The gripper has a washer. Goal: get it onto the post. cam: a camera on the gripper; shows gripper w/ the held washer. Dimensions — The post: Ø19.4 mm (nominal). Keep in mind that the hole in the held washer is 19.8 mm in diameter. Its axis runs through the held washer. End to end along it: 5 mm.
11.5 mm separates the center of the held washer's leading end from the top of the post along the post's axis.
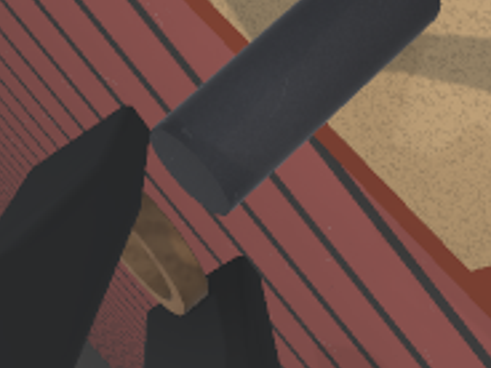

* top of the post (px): (188, 172)
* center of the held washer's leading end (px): (156, 232)
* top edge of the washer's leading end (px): (106, 171)
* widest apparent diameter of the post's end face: 114 px
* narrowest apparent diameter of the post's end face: 32 px
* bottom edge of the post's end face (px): (227, 214)
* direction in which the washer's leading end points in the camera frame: [0.76, -0.60, 0.27]
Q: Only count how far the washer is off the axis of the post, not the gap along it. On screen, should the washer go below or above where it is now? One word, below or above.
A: above
